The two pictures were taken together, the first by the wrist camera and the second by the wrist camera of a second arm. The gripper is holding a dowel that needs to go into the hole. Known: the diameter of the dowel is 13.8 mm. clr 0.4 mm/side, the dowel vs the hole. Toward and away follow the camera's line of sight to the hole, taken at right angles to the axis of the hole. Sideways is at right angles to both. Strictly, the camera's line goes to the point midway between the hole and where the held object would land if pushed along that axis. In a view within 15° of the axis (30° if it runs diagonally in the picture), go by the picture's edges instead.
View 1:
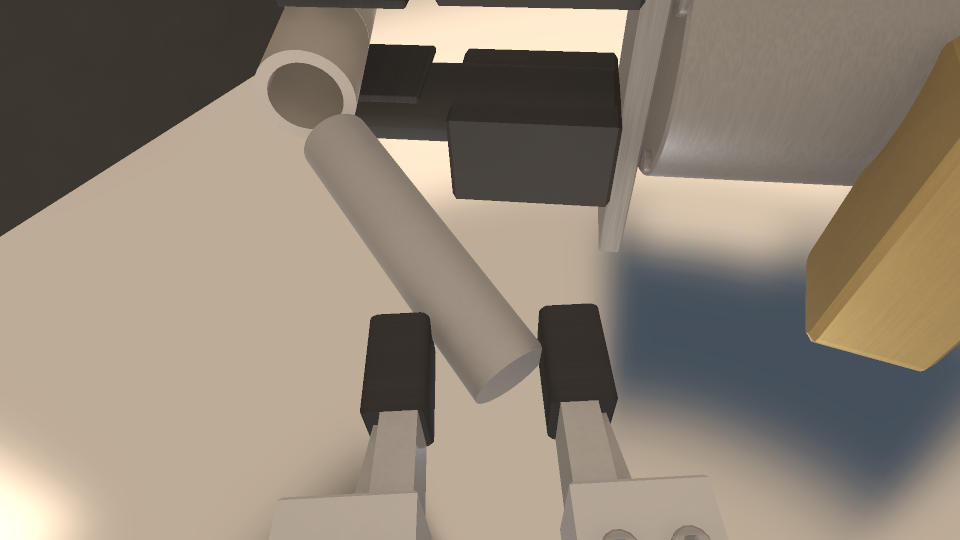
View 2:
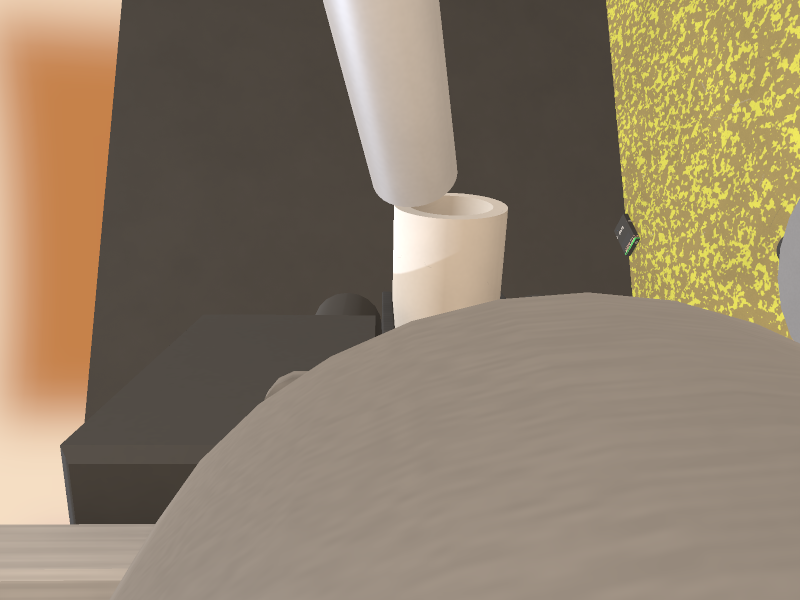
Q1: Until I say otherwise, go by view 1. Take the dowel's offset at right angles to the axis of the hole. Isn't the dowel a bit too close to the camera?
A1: No
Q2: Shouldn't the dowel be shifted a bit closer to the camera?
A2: Yes
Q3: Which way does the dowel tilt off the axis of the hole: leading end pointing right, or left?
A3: left
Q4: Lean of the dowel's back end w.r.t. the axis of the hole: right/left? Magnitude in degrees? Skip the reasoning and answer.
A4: right, 35 deg
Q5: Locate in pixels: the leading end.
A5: (336, 142)
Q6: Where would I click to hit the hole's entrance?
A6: (305, 97)
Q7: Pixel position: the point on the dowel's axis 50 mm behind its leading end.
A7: (477, 331)
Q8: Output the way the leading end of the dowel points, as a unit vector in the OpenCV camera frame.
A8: [-0.57, -0.72, 0.40]
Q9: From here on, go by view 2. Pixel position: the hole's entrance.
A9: (450, 204)
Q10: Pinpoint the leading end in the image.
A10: (414, 175)
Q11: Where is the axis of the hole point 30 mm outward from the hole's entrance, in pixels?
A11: (460, 13)
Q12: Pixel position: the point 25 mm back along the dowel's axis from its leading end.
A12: (387, 32)
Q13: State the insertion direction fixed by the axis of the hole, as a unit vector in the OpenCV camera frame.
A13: [-0.02, 0.93, 0.38]
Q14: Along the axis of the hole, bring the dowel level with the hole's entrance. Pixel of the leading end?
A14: (413, 212)
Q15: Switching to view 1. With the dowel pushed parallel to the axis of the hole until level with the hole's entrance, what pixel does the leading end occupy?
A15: (340, 125)
